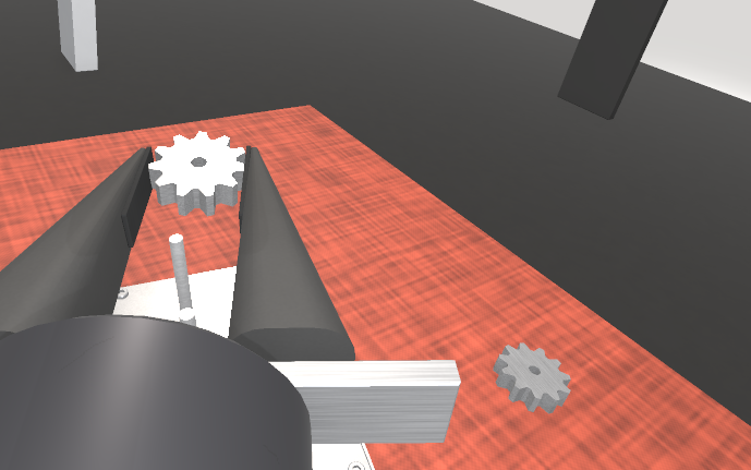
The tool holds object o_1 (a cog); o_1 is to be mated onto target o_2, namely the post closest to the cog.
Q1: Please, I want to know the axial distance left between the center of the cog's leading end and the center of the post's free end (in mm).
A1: 26.6
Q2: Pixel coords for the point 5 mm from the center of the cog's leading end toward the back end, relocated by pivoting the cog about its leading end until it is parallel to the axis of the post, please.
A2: (198, 170)
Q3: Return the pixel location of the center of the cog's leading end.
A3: (200, 182)
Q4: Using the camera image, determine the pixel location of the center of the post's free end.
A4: (175, 238)
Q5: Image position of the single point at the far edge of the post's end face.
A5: (175, 234)
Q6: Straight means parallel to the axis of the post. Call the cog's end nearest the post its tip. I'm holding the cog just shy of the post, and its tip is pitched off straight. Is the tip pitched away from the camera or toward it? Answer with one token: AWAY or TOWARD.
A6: AWAY
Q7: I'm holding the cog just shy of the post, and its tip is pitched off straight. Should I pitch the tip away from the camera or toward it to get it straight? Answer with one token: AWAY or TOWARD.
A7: TOWARD
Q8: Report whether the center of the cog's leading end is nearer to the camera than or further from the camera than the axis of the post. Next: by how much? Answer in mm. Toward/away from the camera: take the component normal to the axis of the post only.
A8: 4.1 mm nearer
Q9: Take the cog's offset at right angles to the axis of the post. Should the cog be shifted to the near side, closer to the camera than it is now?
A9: No
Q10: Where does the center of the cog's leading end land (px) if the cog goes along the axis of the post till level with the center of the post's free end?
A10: (206, 240)
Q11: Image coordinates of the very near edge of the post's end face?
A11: (176, 242)
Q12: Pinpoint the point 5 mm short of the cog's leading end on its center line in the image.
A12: (199, 171)
